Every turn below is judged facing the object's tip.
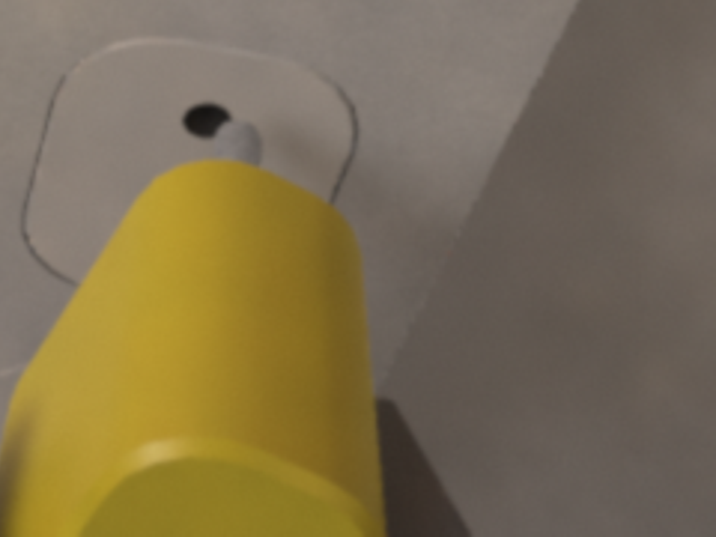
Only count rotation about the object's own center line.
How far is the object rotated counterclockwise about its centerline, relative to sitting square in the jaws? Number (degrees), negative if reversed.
28.3
